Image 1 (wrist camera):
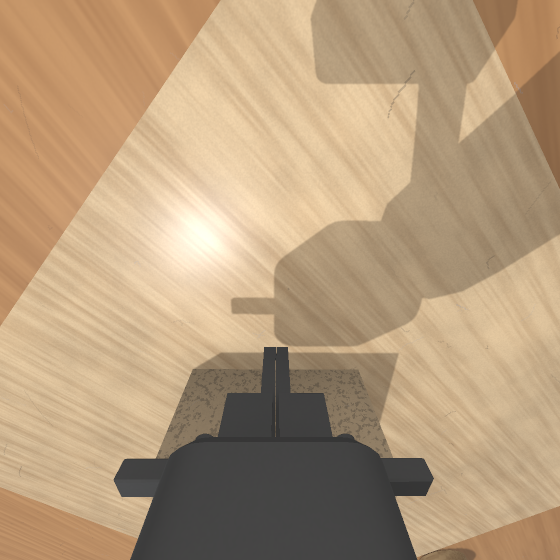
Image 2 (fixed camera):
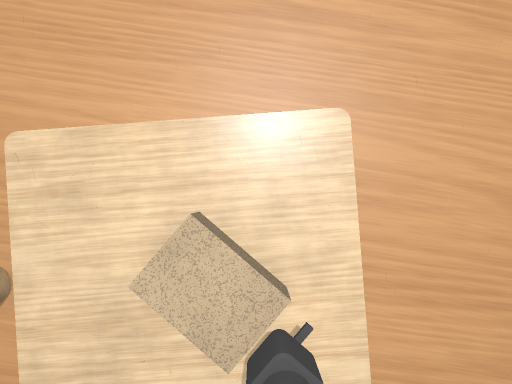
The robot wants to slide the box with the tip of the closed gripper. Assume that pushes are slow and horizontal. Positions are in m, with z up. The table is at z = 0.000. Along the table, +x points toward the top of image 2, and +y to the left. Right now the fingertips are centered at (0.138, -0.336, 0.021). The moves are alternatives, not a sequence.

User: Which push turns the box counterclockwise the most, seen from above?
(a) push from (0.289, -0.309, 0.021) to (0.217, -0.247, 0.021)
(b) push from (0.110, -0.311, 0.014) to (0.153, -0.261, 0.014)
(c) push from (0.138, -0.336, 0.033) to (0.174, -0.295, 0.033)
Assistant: (a)

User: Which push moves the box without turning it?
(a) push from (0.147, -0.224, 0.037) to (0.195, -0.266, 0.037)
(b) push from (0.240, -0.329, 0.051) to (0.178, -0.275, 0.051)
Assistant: (a)

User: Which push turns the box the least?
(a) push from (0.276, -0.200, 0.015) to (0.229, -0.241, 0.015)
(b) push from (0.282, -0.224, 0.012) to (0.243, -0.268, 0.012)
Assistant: (a)

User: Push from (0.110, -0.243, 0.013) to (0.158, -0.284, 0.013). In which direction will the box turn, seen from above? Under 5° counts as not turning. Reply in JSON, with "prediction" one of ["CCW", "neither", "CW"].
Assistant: {"prediction": "CCW"}
